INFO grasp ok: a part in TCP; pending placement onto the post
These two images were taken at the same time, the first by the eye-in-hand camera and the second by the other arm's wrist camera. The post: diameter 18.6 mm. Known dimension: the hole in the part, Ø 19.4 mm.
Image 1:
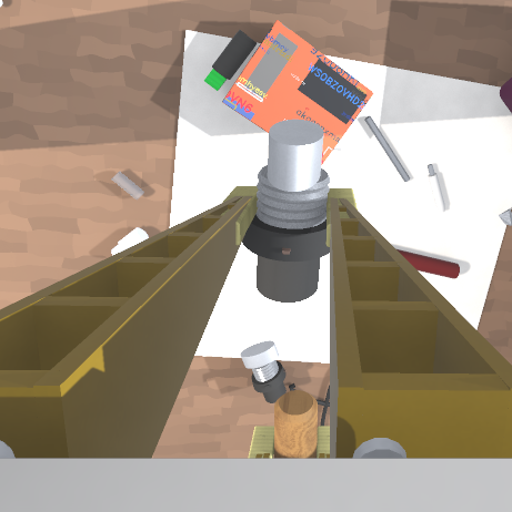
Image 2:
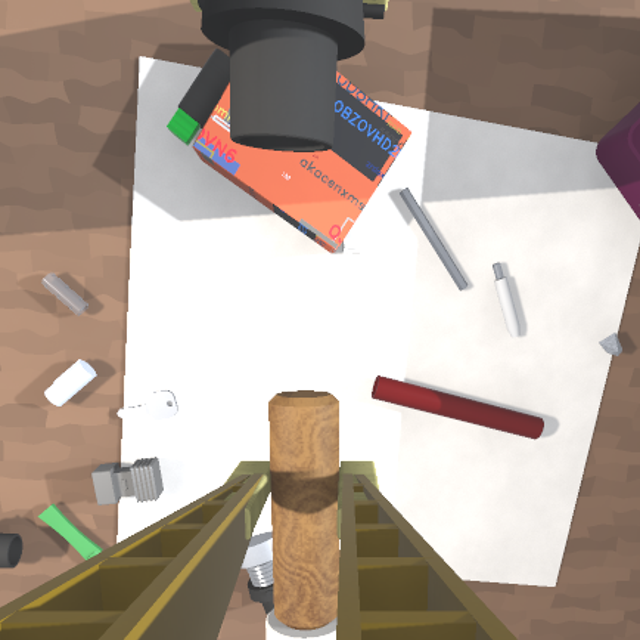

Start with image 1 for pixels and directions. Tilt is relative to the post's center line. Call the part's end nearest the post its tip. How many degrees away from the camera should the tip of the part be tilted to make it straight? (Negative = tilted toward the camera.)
-7°

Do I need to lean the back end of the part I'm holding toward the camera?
No.

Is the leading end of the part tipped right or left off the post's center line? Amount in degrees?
3° left

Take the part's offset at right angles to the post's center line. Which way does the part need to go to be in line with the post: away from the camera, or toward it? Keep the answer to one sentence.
It needs to go away from the camera.

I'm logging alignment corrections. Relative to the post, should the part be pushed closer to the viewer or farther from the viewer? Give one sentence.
It should be pushed farther from the viewer.
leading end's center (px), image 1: [287, 284]
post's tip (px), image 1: [296, 402]
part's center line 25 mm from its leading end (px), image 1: [291, 225]
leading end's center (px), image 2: [282, 144]
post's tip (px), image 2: [303, 393]
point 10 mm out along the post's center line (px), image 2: [303, 355]
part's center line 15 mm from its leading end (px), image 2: [283, 68]
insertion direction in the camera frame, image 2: [0.00, 0.98, 0.20]
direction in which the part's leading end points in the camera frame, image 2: [-0.06, 0.95, 0.32]
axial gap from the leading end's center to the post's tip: 5.85 cm
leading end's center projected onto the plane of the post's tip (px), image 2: [287, 398]
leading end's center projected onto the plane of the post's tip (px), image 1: [286, 415]

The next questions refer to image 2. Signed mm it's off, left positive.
4.1 mm

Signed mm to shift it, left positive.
-4.1 mm

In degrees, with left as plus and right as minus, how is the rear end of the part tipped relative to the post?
-3°

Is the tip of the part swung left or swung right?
It's swung left.
